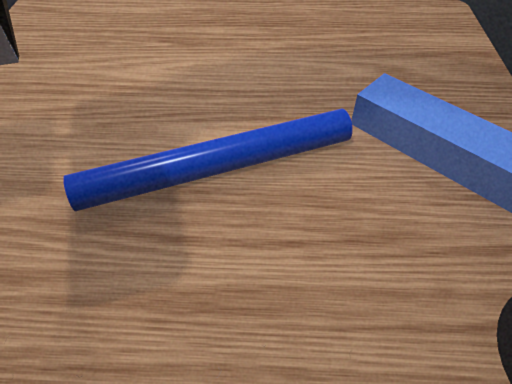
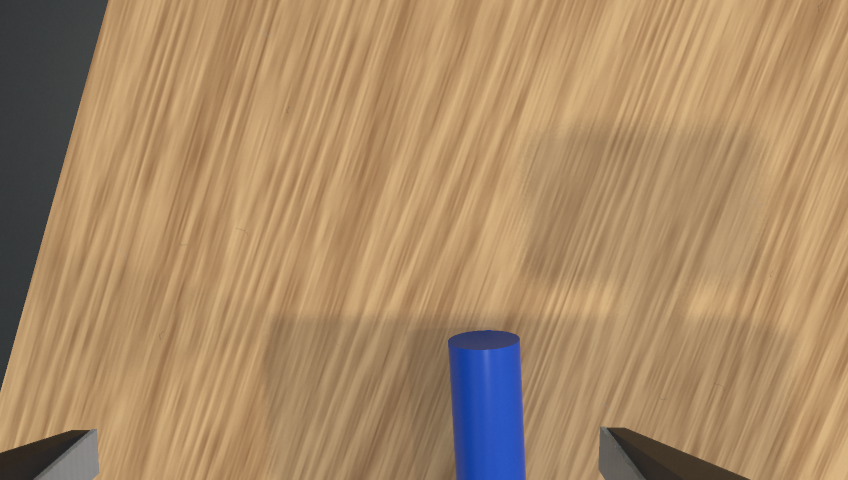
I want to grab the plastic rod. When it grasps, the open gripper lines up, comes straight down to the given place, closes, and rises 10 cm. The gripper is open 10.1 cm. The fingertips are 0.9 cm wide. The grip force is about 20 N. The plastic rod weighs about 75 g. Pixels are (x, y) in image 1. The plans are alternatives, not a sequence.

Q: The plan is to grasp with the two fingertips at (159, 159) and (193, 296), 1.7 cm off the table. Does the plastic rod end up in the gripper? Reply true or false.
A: false

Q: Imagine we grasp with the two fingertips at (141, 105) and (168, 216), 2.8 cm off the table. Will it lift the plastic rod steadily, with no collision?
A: No.

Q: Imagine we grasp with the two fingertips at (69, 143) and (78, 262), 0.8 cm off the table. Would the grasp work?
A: Yes

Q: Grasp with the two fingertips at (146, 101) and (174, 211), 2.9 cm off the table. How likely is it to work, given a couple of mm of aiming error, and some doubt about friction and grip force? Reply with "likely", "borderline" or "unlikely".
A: unlikely

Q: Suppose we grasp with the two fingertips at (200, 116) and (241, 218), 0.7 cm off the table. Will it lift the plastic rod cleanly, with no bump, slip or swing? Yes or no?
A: Yes

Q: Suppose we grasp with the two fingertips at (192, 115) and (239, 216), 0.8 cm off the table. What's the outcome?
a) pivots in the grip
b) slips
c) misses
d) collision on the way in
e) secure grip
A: e
